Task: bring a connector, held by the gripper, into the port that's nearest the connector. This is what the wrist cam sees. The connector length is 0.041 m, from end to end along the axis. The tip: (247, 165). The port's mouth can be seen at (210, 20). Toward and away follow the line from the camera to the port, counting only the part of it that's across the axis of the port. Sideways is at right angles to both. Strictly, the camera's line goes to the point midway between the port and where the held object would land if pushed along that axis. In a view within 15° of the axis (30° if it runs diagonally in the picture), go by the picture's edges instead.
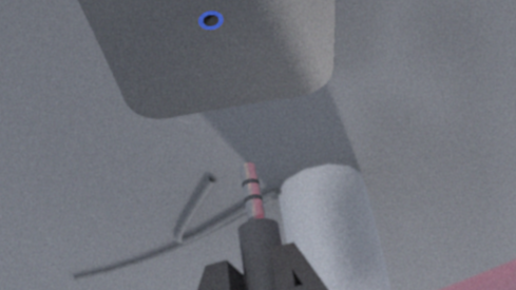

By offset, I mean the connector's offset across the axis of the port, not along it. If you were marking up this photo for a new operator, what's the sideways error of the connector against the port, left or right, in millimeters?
Right, 0.9 mm
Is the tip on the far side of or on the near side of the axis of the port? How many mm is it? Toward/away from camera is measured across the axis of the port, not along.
far side, 1.9 mm
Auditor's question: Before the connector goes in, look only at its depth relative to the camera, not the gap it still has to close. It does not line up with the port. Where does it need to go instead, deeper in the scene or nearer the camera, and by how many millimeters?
Nearer the camera, 1.9 mm
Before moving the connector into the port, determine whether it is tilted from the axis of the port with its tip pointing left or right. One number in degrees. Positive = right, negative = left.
0
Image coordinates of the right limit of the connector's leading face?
(253, 164)
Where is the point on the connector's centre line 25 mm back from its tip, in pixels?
(266, 283)
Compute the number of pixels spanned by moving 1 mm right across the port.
4.1
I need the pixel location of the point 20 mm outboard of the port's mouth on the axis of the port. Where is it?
(224, 78)
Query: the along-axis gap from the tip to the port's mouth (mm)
42.0 mm
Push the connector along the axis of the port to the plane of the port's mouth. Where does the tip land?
(215, 25)
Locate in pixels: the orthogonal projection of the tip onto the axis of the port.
(241, 161)
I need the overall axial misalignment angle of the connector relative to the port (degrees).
0 degrees
